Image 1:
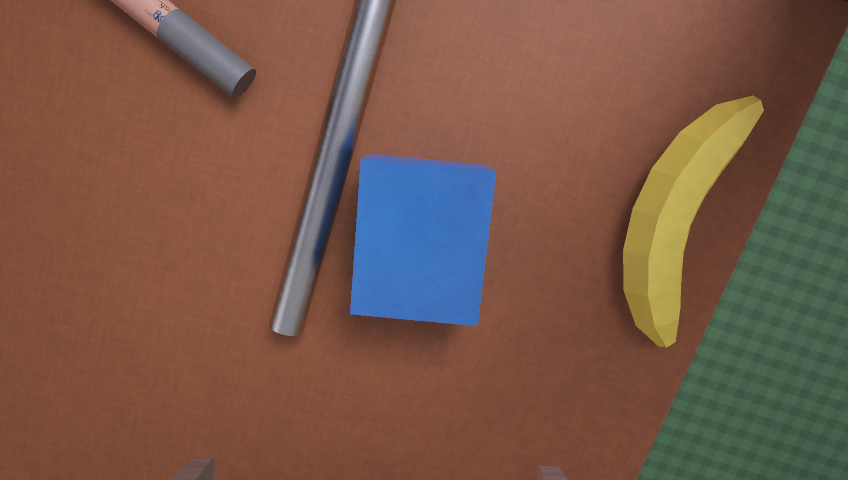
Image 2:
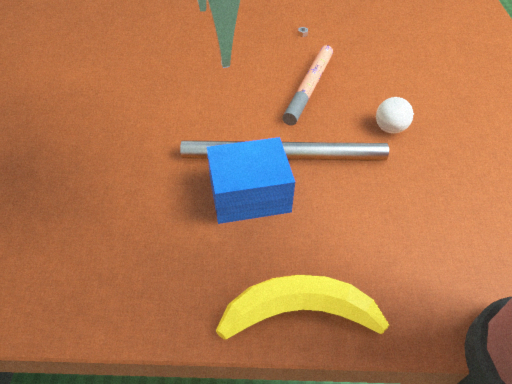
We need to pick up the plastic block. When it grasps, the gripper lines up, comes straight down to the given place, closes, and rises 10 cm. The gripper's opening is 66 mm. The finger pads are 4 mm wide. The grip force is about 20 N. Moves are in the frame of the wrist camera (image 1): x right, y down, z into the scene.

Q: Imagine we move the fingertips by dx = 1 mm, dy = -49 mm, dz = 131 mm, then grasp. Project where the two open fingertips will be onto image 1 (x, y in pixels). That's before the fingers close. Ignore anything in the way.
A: [332, 232] and [477, 235]

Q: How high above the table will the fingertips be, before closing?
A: 20 mm

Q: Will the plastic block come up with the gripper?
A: No

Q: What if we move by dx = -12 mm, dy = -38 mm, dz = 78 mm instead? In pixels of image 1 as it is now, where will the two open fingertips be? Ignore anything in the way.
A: [270, 263] and [457, 267]

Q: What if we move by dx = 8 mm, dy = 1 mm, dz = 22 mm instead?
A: [283, 430] and [551, 437]

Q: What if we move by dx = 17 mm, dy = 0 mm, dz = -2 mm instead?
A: [295, 468] and [623, 476]

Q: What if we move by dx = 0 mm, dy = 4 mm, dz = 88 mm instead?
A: [309, 375] and [486, 379]

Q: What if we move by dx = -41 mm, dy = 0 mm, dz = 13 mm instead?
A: [56, 441] and [344, 449]

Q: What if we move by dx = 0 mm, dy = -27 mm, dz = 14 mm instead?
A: [238, 322] and [524, 328]
